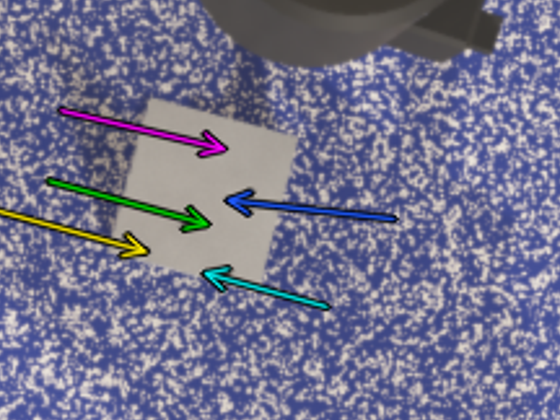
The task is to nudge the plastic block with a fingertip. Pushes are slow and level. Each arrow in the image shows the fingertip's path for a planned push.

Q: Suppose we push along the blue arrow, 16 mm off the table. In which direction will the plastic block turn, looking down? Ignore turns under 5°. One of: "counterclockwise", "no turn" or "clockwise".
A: no turn
